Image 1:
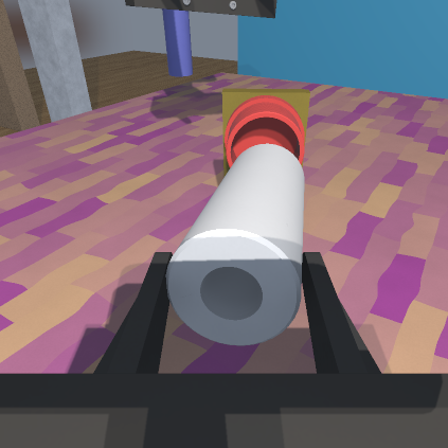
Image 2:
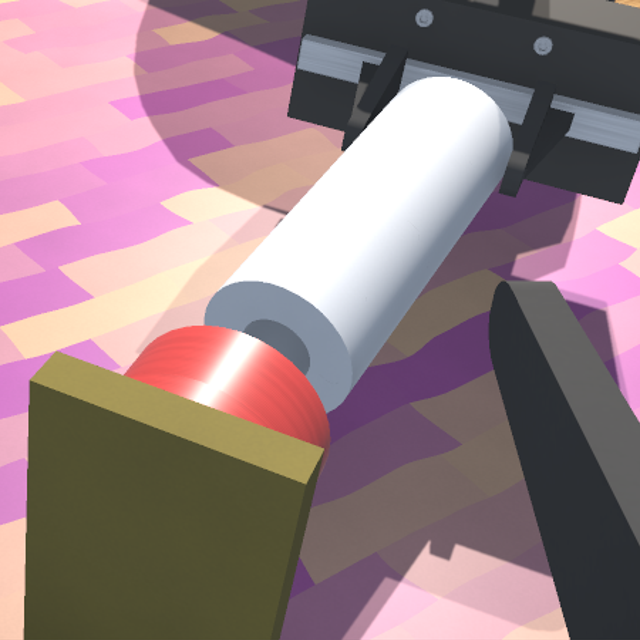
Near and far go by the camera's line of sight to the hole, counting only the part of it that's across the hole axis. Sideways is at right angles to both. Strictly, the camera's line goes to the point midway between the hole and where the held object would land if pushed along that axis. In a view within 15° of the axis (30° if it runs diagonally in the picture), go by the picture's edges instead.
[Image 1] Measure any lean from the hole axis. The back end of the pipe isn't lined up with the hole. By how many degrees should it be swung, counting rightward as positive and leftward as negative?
+6.2°
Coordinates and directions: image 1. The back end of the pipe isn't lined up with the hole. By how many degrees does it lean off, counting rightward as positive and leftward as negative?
-6.2°
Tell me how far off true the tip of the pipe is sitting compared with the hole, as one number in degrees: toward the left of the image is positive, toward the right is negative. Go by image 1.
-6.2°
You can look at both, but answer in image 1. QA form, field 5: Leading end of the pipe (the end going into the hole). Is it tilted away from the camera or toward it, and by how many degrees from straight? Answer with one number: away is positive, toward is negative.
7.6°
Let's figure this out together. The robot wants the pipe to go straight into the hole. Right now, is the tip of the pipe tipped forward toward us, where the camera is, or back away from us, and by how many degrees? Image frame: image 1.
Back away from us, 7.6 degrees.
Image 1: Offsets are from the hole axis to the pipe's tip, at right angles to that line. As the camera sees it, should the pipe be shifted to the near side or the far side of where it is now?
the near side
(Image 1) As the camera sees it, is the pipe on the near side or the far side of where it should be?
the far side
